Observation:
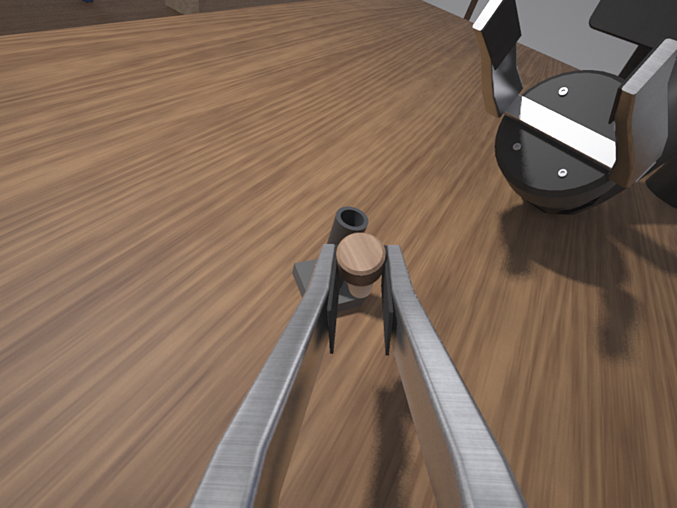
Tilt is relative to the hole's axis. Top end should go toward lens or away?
away
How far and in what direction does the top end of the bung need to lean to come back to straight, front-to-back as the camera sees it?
17° away from the camera
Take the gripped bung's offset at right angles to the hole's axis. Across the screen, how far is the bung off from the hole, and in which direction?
15 mm to the right
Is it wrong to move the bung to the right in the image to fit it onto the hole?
Yes
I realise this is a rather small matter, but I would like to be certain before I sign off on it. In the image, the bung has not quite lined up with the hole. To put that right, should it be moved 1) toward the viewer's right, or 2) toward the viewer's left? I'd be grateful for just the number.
2
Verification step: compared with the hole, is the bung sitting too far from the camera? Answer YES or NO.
NO
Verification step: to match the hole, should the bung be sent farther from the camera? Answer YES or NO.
YES
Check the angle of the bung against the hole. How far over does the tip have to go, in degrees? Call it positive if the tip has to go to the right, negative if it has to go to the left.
-11°
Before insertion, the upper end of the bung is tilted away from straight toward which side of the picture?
Left
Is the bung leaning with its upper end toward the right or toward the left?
Its upper end is leaning toward the left.
